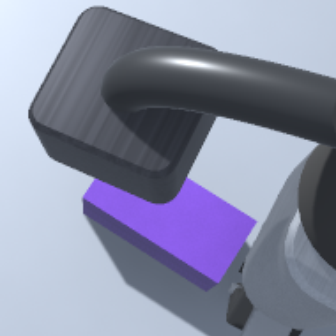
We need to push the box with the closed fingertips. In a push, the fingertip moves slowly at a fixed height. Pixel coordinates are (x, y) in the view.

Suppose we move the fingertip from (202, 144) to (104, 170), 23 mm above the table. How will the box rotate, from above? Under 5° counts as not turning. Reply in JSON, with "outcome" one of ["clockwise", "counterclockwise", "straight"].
{"outcome": "counterclockwise"}

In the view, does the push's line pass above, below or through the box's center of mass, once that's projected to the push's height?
Above it
